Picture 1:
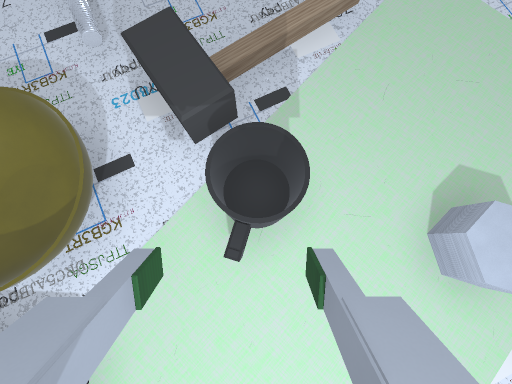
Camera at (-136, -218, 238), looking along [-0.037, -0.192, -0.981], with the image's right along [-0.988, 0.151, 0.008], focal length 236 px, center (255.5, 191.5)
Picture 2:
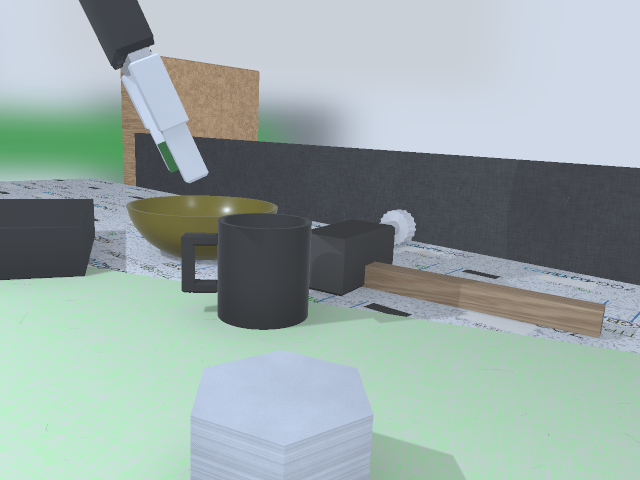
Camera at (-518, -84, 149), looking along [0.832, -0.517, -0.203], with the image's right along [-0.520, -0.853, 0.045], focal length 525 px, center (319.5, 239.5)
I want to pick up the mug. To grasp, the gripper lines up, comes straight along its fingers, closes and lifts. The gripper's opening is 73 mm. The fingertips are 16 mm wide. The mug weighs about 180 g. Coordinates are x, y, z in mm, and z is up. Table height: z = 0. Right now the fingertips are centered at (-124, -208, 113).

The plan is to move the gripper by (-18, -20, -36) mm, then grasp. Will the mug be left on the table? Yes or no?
Yes

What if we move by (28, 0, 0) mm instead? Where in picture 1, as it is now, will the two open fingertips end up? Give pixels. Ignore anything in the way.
(105, 270) and (251, 270)

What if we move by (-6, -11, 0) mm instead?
(172, 237) and (313, 237)

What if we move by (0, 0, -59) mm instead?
(192, 254) and (289, 254)

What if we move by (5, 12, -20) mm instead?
(168, 281) and (294, 281)
